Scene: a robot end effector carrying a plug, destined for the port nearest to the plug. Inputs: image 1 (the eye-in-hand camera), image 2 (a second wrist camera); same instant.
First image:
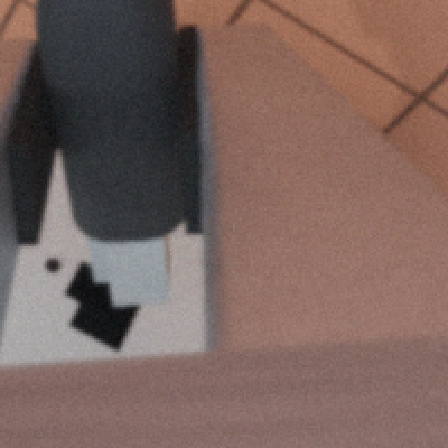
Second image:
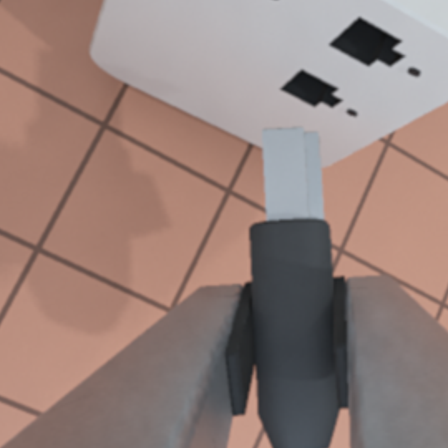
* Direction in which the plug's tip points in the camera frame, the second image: [-0.06, -0.99, 0.11]
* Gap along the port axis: 9.0 mm
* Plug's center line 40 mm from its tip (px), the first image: (109, 31)
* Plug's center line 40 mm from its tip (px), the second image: (298, 379)
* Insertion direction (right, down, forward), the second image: [0.32, -0.92, 0.24]
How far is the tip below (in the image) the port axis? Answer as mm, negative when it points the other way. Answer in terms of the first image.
-0.7
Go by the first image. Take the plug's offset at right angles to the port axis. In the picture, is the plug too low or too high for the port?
It's too high in the picture.
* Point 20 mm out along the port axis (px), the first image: (166, 224)
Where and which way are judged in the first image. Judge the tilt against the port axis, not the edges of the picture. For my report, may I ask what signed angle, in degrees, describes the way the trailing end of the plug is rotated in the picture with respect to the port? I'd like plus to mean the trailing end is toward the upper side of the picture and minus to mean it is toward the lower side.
+6°
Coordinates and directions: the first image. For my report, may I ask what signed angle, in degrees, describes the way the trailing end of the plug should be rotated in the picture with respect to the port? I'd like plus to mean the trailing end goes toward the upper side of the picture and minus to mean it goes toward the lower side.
-6°
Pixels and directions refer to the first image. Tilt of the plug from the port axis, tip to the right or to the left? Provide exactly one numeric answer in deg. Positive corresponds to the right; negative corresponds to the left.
+23
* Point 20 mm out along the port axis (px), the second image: (266, 196)
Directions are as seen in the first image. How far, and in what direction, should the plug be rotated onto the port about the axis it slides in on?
23 degrees clockwise
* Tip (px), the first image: (142, 262)
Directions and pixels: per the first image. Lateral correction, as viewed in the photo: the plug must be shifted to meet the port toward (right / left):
Left
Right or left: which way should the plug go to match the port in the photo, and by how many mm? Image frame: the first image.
Left, 0.7 mm
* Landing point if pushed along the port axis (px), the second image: (304, 89)
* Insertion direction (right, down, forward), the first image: [-0.37, 0.58, 0.72]
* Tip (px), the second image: (285, 136)
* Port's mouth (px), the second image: (308, 89)
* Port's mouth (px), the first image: (113, 299)
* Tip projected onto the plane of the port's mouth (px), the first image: (119, 294)
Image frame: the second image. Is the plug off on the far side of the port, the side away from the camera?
Yes
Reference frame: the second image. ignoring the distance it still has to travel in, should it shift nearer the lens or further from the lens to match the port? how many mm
nearer the lens, 0.8 mm
